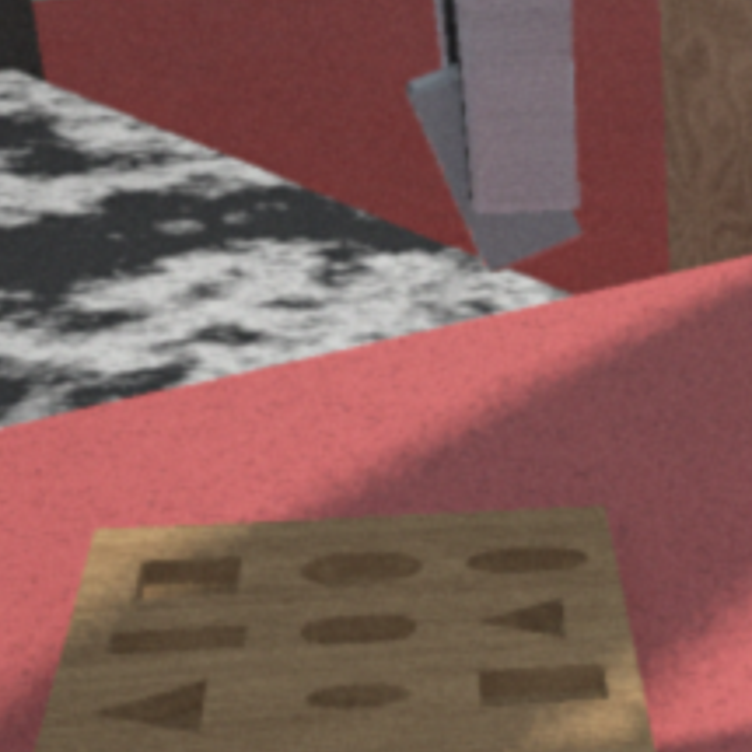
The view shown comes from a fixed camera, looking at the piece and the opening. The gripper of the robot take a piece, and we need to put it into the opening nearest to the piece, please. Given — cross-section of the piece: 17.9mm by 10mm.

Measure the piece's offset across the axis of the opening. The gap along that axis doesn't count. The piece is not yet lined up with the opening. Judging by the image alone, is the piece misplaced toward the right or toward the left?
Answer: Toward the right
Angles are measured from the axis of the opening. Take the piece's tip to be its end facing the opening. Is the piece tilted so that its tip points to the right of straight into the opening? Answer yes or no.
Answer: yes
